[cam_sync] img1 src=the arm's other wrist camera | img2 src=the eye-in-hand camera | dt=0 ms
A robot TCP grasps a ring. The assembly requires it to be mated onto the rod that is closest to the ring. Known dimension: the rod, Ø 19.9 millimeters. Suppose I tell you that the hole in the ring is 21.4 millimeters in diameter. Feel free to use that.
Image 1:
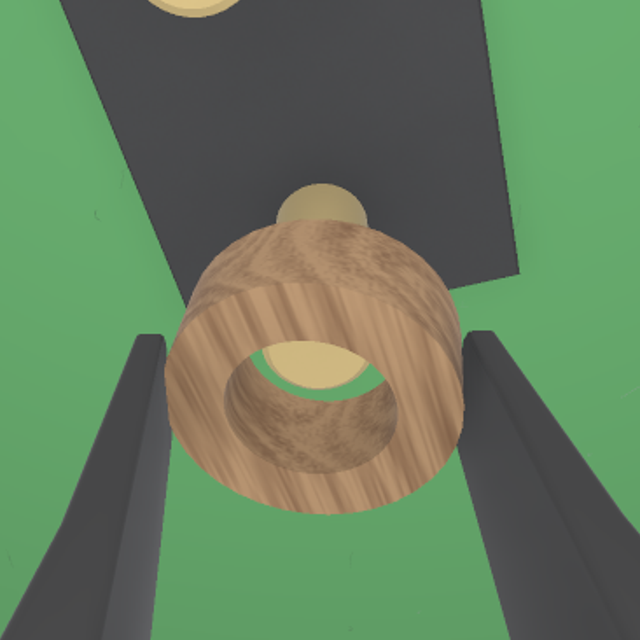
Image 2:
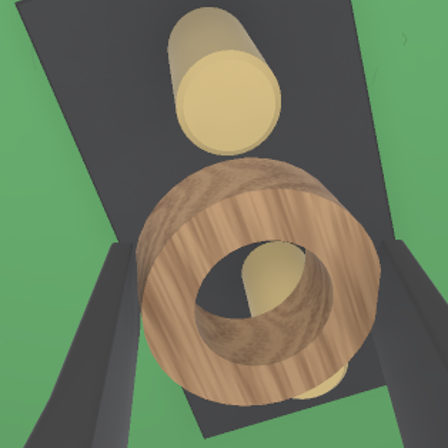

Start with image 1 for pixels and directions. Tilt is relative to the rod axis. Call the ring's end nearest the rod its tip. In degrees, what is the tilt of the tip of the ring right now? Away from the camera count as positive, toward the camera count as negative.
-3°
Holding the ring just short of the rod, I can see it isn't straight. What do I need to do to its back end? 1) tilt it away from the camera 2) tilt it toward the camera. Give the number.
2
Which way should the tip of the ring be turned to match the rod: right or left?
Left
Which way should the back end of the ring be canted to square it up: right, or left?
It should be canted right.
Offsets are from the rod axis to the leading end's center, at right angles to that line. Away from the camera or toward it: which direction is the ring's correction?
Away from the camera.
